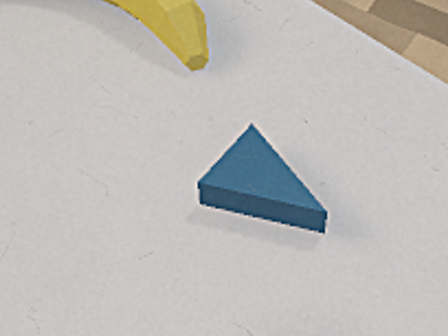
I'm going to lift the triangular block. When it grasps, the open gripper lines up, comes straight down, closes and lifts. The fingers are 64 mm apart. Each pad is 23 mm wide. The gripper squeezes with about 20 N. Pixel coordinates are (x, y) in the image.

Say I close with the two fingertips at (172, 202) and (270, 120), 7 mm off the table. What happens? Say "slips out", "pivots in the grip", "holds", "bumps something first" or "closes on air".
holds
